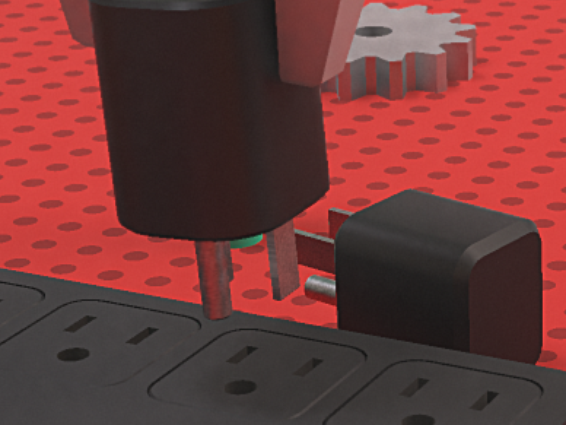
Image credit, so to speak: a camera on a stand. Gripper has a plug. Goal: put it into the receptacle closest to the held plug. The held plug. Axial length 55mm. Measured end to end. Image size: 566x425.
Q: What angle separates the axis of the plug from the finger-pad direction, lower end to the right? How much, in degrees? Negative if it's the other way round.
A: 5.9
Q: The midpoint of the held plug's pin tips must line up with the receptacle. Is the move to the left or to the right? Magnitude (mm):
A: right, 2.8 mm
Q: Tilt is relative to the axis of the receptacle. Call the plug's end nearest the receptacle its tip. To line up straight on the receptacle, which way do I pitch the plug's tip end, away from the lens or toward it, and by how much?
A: Away from the lens, 1.9°
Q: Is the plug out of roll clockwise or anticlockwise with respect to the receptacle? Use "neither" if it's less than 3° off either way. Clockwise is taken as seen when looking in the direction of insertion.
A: neither
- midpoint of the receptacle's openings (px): (259, 373)
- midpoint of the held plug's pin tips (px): (237, 302)
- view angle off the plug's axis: 68.6°
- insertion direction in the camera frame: [-0.01, 0.94, 0.35]
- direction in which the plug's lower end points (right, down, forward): [0.05, 0.94, 0.33]
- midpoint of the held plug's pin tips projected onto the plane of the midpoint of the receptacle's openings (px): (241, 373)
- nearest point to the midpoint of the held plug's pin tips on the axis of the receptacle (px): (255, 302)
